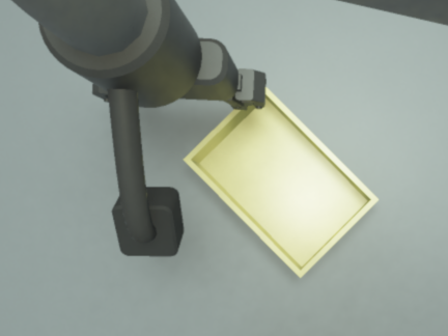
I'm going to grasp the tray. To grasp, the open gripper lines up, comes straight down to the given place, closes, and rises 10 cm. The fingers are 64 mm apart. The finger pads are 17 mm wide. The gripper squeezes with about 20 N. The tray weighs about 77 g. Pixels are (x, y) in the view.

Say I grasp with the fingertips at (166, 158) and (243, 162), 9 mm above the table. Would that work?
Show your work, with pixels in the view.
Way in: clear.
The fingers overlap it by 26 mm from their tips.
Width at the pads: 14 mm
Once gripped, the pads press on it about 20° from head-on.
Weight: about 77 g
Center of mass: (282, 181), 71 mm horizontally from the middle of where it's gripped
The pads can hold that.
Answer: Yes
